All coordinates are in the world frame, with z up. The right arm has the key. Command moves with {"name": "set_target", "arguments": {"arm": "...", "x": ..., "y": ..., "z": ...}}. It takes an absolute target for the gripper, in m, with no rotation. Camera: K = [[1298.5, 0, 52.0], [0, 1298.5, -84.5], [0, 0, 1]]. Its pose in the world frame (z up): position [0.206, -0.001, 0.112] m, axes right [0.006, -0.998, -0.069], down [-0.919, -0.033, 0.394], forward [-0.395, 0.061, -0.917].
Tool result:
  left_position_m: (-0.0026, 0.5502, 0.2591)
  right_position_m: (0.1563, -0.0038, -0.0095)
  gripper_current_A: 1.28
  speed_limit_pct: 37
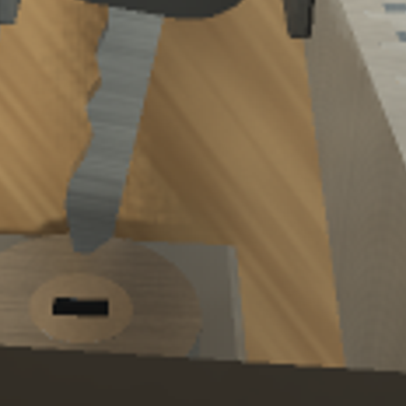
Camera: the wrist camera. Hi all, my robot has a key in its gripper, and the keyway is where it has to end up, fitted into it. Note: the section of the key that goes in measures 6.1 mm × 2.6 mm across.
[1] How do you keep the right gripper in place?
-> {"name": "set_target", "arguments": {"arm": "right", "x": 0.1563, "y": -0.0038, "z": -0.0095}}
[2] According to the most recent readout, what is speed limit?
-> 37%
